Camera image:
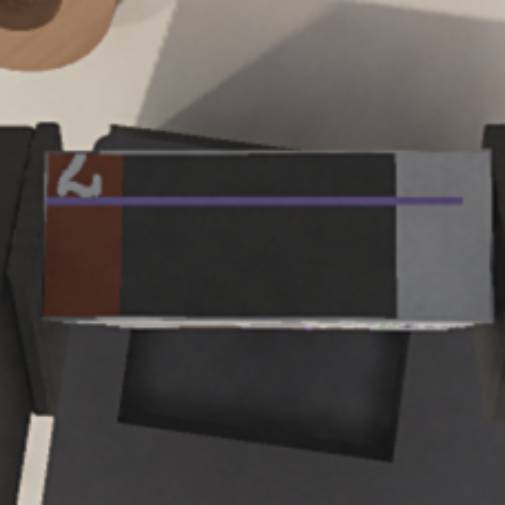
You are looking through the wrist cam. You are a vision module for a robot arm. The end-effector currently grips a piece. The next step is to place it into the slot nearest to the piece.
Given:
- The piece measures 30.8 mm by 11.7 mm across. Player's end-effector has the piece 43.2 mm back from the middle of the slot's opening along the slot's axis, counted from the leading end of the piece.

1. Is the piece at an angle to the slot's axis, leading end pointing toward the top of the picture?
No
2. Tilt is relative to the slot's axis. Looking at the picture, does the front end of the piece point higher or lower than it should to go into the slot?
lower
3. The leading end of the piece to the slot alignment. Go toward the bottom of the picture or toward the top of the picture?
Down
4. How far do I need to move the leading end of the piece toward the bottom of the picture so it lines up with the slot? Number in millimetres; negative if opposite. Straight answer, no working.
17
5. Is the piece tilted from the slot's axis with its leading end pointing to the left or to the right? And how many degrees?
2° right
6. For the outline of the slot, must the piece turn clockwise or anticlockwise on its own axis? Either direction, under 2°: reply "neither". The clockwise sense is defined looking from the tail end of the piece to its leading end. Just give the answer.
Clockwise
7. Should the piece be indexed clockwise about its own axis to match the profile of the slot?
Yes
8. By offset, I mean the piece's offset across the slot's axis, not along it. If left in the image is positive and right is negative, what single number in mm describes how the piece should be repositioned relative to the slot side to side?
+3 mm
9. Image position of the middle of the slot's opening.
(264, 374)
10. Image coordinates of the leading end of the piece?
(287, 270)
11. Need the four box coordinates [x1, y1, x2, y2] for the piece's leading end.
[136, 213, 439, 329]
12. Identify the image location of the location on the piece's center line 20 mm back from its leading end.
(279, 258)
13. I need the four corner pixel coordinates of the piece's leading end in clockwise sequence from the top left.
(138, 213), (437, 213), (439, 329), (136, 327)
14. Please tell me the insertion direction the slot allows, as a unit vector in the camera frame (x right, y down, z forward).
[0.02, 0.03, 1.00]
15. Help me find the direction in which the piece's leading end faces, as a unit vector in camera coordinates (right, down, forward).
[0.06, 0.15, 0.99]
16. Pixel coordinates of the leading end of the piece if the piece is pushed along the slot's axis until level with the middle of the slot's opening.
(284, 251)
